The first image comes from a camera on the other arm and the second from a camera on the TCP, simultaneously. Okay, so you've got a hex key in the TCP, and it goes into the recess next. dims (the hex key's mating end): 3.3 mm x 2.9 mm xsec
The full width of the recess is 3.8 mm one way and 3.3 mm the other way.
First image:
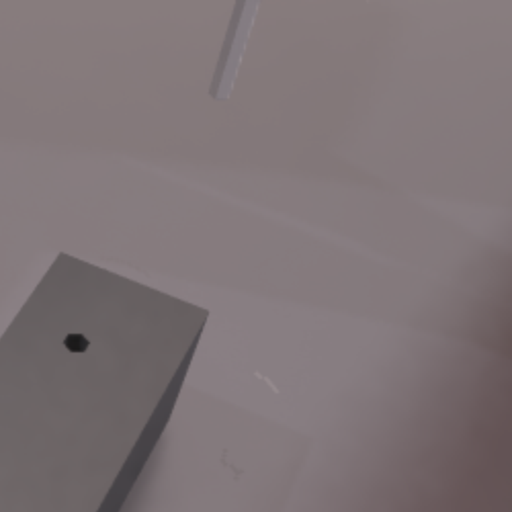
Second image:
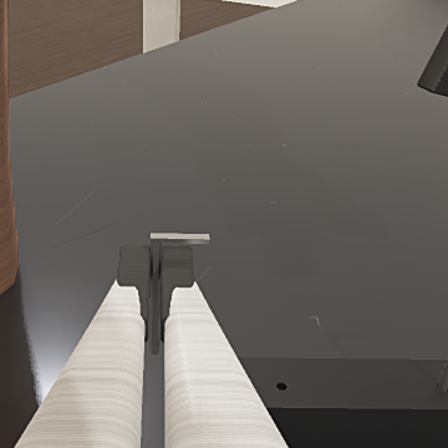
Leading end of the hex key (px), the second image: [154, 352]

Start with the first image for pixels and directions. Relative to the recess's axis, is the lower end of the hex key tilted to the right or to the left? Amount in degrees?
0°
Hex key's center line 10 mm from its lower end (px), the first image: [238, 31]
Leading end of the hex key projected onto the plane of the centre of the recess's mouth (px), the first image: [195, 169]
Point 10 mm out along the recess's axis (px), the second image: [285, 363]
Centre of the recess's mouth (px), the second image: [281, 386]
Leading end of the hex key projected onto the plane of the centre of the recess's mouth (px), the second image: [153, 382]
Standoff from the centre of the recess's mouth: 13.5 mm
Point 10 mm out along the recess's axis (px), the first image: [88, 290]
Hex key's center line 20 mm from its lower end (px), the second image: [155, 302]
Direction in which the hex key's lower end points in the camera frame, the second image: [-0.01, 0.86, 0.52]

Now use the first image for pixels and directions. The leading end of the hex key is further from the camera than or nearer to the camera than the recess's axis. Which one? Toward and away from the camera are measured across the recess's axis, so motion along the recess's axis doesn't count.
Further

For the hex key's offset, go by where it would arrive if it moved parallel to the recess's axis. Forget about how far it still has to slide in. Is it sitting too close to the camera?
No
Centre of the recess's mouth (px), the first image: [76, 342]

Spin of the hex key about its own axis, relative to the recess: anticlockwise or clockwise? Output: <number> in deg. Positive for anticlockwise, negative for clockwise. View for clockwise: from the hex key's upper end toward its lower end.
-1
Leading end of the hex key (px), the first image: [219, 94]
